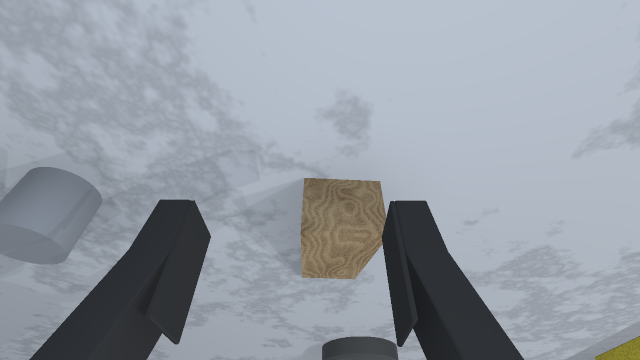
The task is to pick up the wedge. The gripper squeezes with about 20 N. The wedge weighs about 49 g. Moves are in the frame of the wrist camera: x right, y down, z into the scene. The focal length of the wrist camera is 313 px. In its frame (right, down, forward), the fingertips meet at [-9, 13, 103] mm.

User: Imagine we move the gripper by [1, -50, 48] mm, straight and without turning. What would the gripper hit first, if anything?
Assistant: The table

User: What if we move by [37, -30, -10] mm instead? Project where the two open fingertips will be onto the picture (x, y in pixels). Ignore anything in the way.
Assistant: [315, 122] and [517, 123]
